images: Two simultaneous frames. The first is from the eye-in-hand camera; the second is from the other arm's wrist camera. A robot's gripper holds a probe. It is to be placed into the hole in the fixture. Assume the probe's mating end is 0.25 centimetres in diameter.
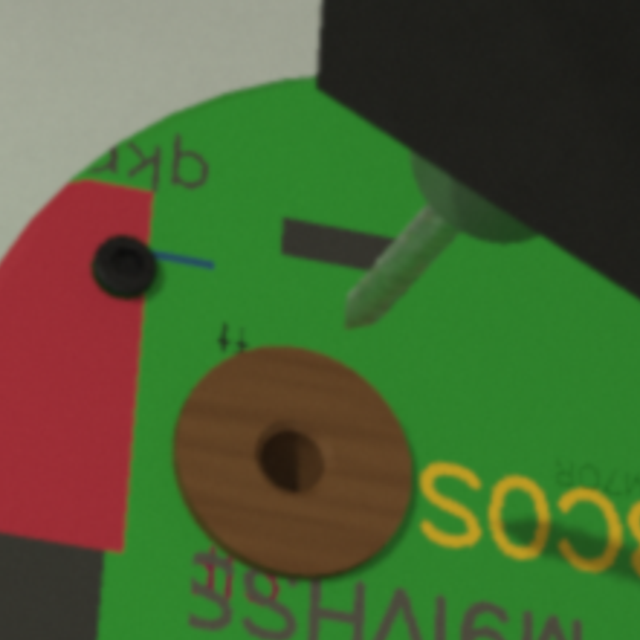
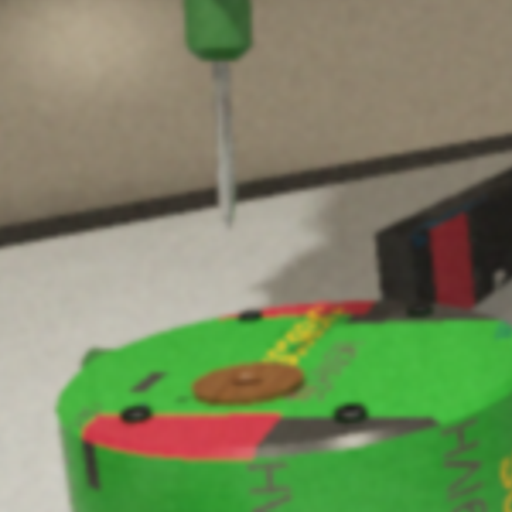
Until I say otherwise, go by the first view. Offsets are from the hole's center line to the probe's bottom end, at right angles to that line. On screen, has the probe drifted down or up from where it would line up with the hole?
Down
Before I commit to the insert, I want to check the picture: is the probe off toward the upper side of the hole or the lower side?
It's off toward the lower side in the picture.
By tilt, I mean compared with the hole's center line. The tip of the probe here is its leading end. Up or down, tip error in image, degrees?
Up 4°
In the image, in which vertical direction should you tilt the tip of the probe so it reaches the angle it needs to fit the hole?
Down
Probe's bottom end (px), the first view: [346, 326]
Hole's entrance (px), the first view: [295, 457]
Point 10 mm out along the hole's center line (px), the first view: [338, 402]
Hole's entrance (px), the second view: [247, 379]
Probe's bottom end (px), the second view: [229, 230]
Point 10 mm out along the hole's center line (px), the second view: [240, 315]
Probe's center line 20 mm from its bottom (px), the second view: [221, 92]
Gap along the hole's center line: 23.6 mm
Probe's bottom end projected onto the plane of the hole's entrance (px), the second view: [248, 387]
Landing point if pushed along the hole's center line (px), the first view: [242, 465]
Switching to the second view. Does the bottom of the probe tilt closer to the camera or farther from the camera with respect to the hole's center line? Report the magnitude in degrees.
1° farther
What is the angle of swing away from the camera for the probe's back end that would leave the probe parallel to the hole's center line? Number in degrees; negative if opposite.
+1
